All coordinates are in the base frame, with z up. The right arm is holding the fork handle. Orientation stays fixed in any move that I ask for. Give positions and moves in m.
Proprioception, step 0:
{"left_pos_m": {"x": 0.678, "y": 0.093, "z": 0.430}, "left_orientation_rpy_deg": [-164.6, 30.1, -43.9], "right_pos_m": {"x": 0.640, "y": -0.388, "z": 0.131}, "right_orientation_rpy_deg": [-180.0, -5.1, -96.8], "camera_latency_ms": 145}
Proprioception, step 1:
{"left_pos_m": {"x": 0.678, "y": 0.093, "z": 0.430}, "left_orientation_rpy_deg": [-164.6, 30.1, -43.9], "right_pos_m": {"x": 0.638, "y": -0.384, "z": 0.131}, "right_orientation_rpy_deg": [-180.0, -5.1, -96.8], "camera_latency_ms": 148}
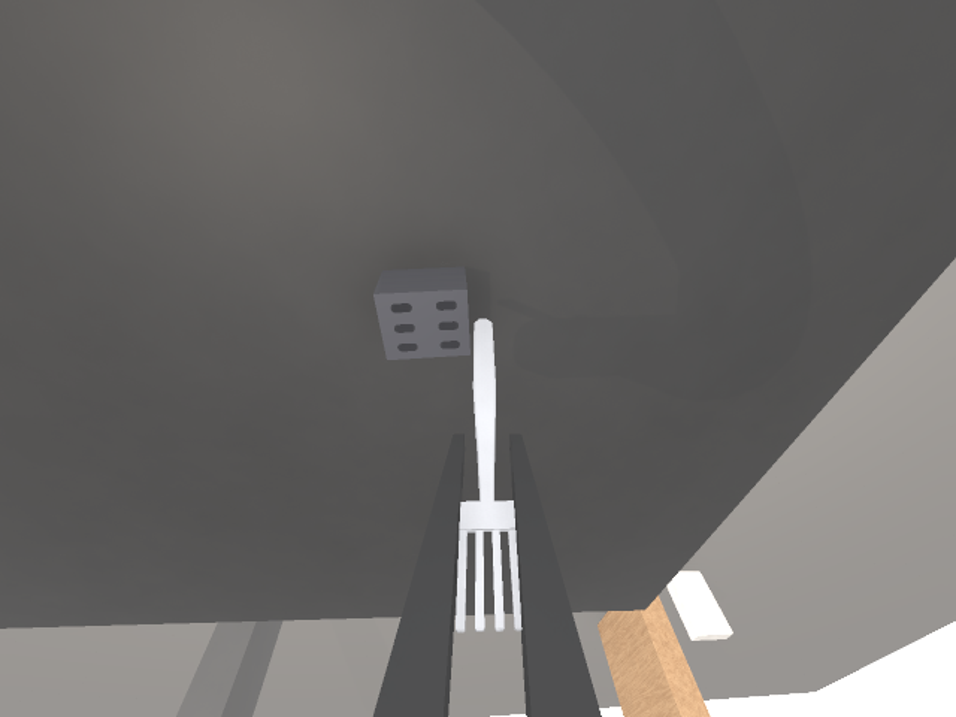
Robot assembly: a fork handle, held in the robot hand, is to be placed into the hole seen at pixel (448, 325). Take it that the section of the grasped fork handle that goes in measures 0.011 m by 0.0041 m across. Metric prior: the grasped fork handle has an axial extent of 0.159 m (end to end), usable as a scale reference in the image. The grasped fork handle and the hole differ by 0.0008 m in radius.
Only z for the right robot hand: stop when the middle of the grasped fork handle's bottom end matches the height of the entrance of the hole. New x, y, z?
{"x": 0.638, "y": -0.384, "z": 0.131}
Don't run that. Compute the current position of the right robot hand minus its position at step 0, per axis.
{"x": -0.002, "y": 0.004, "z": 0.000}
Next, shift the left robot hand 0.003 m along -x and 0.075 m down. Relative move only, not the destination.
{"x": -0.003, "y": 0.000, "z": -0.075}
